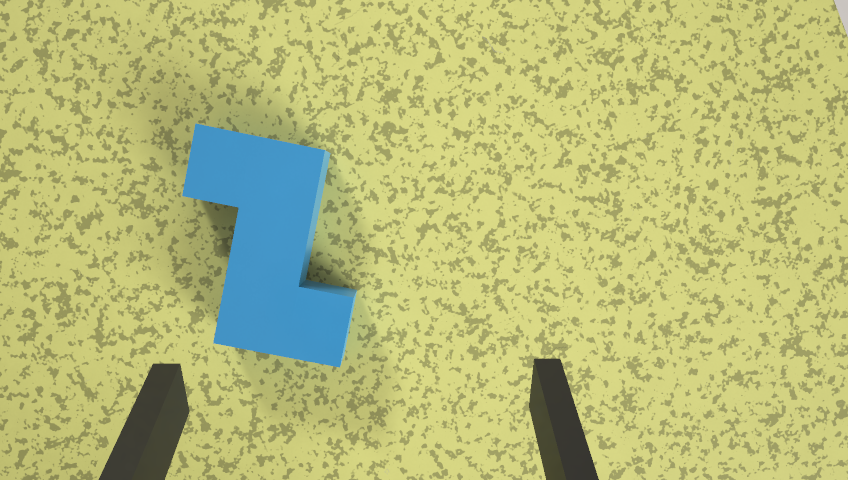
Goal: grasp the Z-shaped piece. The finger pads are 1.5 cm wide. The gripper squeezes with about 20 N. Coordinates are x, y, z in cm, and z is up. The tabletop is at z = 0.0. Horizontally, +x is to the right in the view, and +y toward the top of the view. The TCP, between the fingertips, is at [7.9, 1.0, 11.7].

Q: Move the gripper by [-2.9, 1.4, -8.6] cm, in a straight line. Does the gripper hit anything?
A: No

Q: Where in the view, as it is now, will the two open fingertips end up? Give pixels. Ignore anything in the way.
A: [174, 284] and [409, 282]

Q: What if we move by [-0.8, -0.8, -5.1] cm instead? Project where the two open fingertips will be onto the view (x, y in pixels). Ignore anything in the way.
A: [207, 368] and [475, 365]

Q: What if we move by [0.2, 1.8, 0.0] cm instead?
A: [190, 315] and [538, 312]

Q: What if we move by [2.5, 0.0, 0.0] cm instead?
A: [287, 387] and [630, 383]

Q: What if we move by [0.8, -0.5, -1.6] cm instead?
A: [232, 389] and [547, 384]
